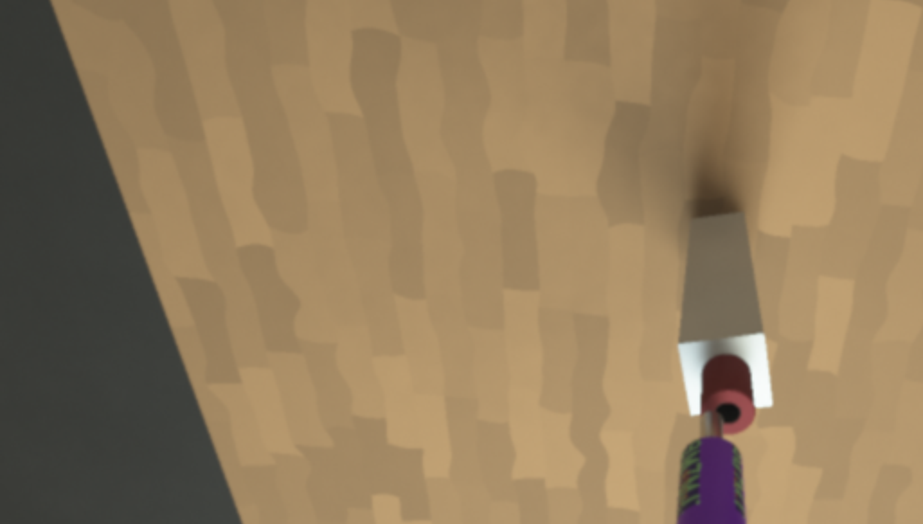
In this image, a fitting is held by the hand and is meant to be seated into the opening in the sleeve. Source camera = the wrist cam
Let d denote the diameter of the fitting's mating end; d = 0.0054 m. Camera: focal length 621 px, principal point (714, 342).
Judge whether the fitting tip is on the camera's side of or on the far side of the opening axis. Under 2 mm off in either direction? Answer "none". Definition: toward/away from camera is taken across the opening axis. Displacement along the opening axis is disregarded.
none
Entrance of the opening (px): (727, 413)
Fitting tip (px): (711, 419)
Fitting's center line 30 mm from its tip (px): (711, 509)
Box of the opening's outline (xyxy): [715, 402, 740, 423]
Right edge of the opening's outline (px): (740, 413)
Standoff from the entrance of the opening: 0.0031 m
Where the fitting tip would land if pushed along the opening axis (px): (711, 412)
